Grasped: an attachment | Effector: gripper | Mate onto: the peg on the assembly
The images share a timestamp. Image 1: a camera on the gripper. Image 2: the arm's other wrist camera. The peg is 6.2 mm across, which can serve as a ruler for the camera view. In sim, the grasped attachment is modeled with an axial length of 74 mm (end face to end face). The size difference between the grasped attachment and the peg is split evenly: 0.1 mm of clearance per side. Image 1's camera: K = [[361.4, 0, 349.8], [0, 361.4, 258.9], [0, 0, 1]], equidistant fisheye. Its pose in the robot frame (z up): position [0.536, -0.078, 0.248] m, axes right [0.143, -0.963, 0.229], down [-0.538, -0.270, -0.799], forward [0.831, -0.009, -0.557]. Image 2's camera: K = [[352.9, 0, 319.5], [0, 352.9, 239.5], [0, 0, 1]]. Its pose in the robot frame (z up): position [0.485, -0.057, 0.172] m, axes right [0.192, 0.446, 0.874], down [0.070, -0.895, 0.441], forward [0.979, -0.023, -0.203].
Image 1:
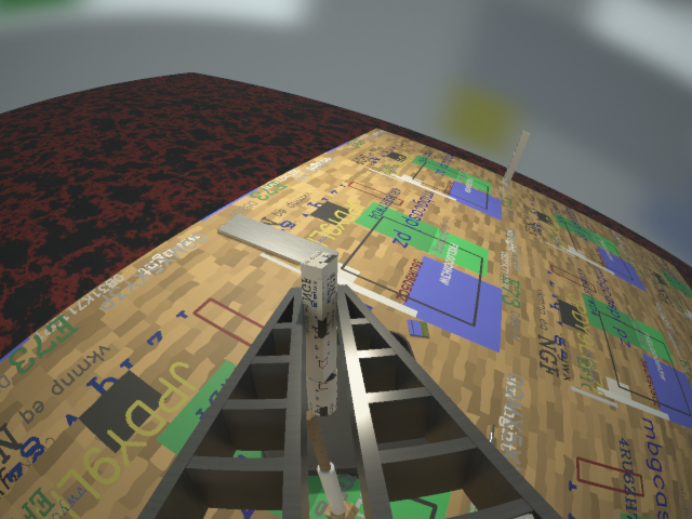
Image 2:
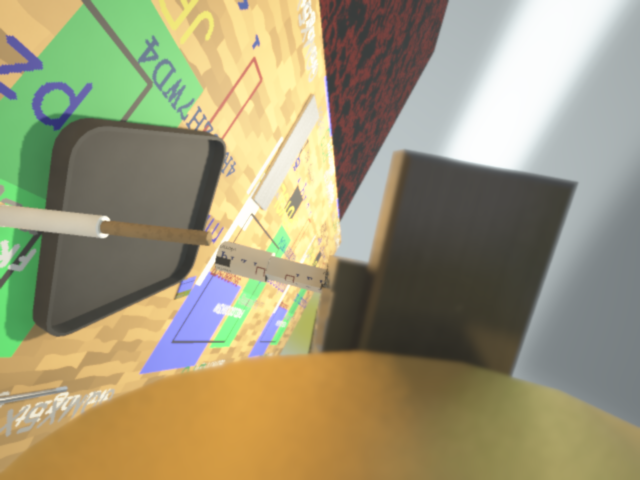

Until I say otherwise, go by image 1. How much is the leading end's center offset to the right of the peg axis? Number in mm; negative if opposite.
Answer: 6.7
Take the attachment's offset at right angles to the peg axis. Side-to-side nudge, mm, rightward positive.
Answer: -6.7 mm
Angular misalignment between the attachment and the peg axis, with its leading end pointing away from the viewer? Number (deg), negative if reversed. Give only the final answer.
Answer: 3
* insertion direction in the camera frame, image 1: [0.10, 0.90, 0.43]
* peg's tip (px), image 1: x=310, y=415
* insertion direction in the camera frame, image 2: [-0.99, -0.11, 0.09]
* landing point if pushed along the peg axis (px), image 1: x=324, y=413
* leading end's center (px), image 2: x=221, y=255
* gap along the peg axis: 5.3 mm
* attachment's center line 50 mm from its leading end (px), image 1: x=320, y=317
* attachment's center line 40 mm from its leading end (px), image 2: x=310, y=278
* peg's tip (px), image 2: x=209, y=238
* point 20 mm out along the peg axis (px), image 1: x=301, y=385
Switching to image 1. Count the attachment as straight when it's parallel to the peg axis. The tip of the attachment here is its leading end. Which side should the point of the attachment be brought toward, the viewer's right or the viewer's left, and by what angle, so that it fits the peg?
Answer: The viewer's right, 7°
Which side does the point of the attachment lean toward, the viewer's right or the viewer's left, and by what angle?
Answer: The viewer's left, 7°
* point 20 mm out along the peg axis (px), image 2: x=255, y=244
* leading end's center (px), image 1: x=322, y=405
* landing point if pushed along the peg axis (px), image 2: x=209, y=253
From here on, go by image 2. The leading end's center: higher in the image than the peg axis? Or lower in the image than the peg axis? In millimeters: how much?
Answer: lower, 6.3 mm
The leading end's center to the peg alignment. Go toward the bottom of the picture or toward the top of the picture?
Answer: up
